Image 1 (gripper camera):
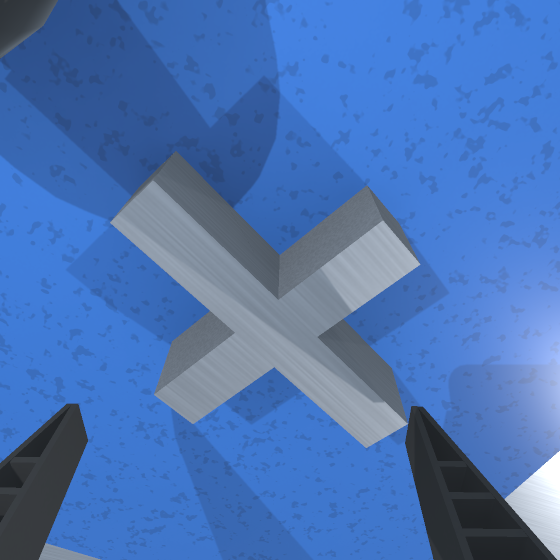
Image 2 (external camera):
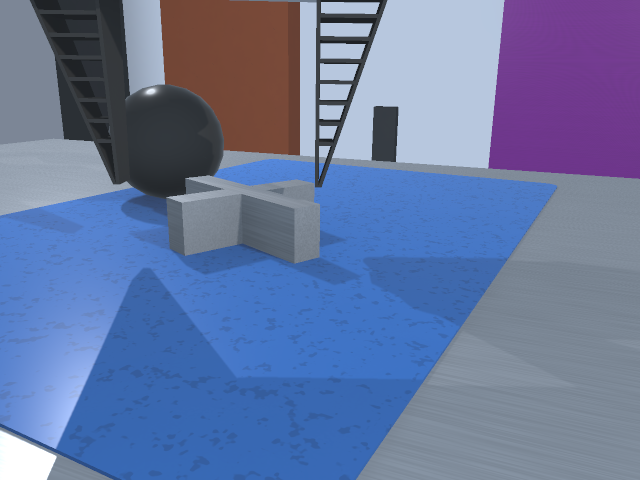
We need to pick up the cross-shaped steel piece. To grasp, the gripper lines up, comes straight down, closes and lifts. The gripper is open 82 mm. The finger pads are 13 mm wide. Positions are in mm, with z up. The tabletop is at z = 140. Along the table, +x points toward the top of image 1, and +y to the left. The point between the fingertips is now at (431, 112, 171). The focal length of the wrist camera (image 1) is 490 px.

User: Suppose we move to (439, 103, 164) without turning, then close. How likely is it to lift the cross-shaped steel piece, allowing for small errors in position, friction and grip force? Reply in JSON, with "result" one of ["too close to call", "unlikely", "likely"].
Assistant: {"result": "too close to call"}

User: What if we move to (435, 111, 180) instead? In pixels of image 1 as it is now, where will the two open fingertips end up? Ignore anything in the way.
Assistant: (68, 437) and (422, 440)

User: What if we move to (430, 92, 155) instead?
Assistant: (173, 383) and (466, 385)

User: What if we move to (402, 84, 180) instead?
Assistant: (196, 530) and (508, 533)

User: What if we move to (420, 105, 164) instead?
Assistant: (125, 432) and (423, 434)
